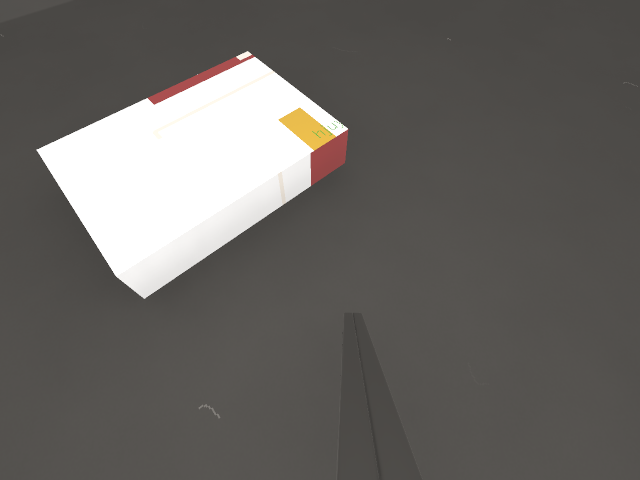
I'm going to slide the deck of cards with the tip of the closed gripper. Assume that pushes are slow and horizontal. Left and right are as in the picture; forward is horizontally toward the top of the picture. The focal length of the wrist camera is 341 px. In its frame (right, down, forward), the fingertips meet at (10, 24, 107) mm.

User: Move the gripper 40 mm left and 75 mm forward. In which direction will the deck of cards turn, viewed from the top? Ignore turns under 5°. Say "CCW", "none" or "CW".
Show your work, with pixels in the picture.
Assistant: The push goes from (352, 317) to (250, 143).
In the picture, it goes mostly up.
The center of mass is at (203, 156).
The push's line passes right of the center of mass.
Pushing up, right of the center of mass, turns it counterclockwise.
Answer: CCW

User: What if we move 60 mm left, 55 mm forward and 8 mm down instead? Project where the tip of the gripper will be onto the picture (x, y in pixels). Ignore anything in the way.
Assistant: (197, 193)

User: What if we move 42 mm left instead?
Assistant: (217, 317)

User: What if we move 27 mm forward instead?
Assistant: (348, 242)
